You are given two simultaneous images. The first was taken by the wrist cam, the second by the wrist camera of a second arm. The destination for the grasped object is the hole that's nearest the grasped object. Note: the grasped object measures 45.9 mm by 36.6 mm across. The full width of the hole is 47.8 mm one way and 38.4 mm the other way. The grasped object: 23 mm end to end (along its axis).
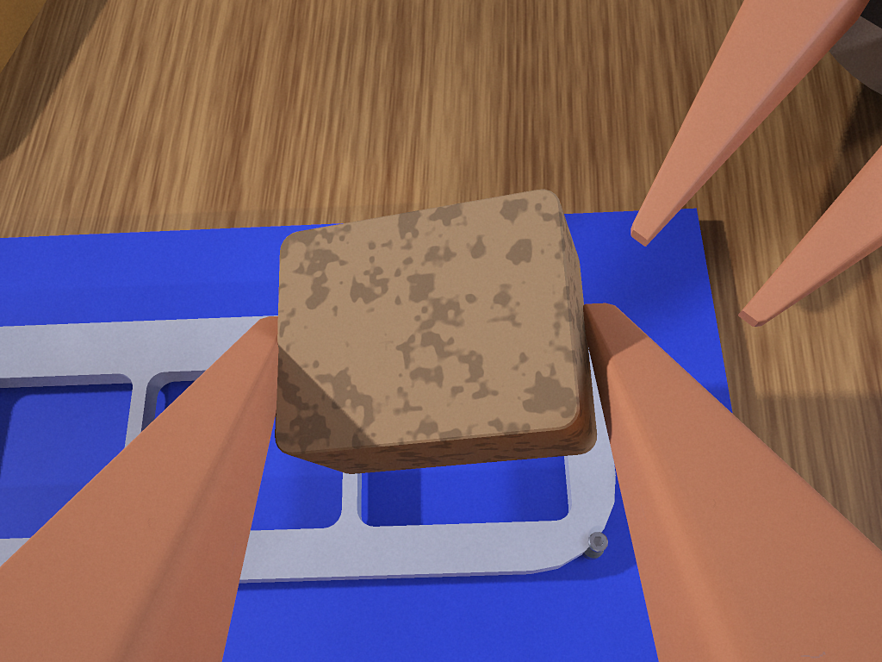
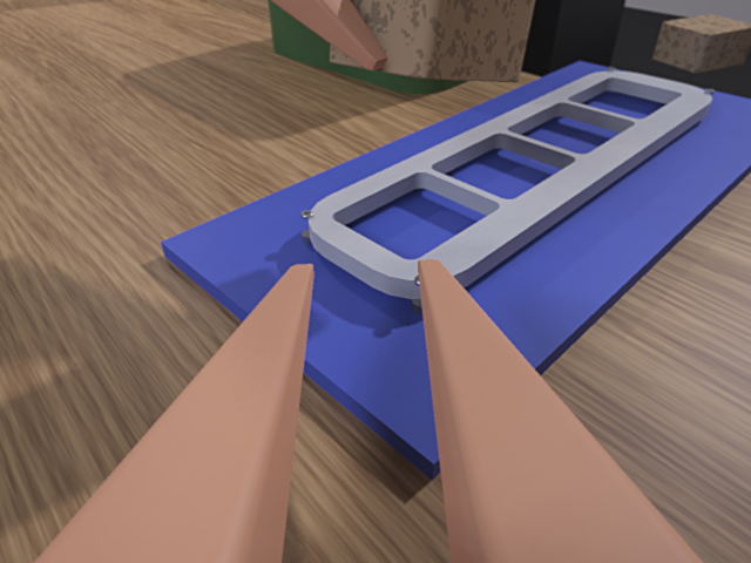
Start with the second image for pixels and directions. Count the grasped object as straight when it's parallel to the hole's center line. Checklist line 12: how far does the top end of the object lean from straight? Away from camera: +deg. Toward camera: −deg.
14.2°
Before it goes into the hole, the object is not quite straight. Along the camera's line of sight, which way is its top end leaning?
Away from the camera
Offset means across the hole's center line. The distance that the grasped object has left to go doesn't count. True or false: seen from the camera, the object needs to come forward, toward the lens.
False
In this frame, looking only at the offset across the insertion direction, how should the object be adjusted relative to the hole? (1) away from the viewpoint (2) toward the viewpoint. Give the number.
1
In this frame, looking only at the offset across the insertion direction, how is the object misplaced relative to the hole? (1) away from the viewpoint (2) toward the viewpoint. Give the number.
2
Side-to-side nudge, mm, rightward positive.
-0.9 mm
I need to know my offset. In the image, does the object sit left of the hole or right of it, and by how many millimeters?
Right of it, 0.9 mm
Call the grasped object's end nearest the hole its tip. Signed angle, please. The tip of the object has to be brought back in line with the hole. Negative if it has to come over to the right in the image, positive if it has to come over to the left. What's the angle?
-5.6°
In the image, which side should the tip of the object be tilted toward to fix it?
Right
